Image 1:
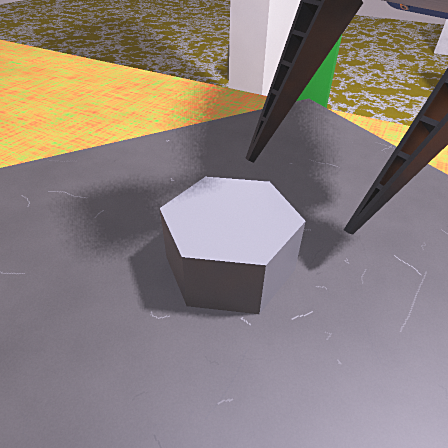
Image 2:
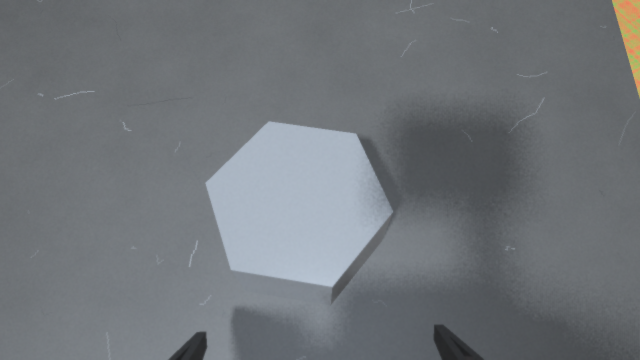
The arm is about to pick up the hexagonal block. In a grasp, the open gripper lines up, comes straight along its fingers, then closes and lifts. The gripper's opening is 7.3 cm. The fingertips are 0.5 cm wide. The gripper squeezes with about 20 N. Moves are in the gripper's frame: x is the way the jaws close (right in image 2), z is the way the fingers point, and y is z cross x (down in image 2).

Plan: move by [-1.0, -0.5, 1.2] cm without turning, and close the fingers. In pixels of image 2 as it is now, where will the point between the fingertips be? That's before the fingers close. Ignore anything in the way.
[289, 306]

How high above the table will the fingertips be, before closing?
1.6 cm

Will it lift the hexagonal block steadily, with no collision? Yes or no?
No
